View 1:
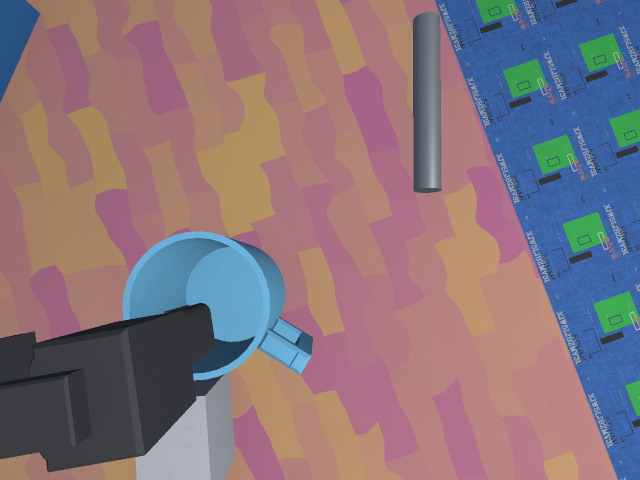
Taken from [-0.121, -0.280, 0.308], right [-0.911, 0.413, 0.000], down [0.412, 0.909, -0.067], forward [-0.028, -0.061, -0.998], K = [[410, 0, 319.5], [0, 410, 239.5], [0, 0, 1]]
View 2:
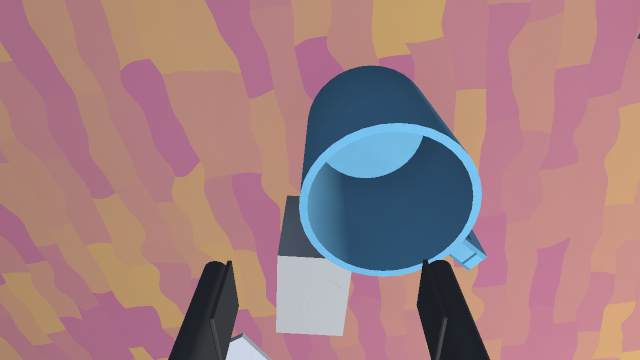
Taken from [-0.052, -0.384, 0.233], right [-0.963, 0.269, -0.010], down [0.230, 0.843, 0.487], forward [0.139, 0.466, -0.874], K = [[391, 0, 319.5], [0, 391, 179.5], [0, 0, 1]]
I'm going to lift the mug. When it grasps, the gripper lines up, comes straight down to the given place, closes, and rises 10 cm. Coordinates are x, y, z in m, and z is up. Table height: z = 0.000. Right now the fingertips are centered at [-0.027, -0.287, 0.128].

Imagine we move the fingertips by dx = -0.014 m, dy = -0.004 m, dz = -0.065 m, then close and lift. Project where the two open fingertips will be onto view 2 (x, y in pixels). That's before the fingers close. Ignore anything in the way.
[285, 177] and [419, 176]

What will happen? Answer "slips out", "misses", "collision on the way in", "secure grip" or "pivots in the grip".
secure grip

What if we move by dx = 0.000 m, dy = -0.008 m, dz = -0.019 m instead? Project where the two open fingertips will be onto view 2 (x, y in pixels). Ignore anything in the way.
[237, 234] and [406, 233]

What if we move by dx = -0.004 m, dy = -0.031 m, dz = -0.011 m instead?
[220, 192] and [410, 191]
